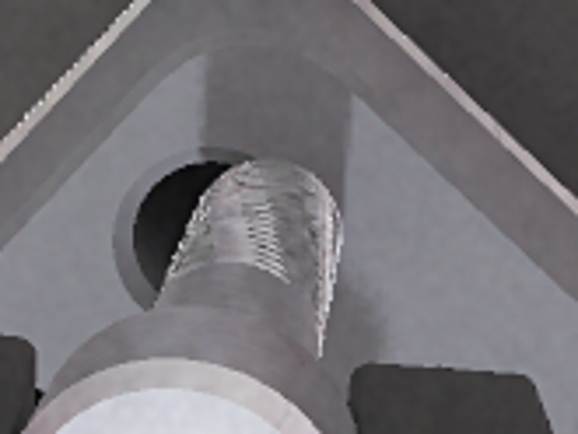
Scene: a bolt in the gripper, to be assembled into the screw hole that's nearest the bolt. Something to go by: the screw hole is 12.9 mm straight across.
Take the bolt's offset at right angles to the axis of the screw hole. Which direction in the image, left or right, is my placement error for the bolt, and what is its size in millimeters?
Right, 4.7 mm

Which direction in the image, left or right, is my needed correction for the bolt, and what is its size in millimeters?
Left, 4.7 mm
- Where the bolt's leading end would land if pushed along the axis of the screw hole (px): (268, 225)
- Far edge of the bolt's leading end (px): (267, 295)

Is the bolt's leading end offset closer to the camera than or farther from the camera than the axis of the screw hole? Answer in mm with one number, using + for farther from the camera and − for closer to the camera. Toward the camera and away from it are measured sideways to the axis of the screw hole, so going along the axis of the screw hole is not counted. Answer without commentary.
-1.6

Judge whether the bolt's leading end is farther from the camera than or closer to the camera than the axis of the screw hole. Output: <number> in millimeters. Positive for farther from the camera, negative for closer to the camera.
-1.6
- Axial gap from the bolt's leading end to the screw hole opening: 0.6 mm
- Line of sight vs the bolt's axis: 14.4°

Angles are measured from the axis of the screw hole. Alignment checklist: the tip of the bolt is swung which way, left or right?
right

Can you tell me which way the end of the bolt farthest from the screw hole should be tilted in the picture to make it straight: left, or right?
Right

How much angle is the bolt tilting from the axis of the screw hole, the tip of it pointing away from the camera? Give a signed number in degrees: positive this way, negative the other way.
+1.2
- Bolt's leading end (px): (268, 227)
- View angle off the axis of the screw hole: 15.4°
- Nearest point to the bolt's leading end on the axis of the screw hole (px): (210, 245)
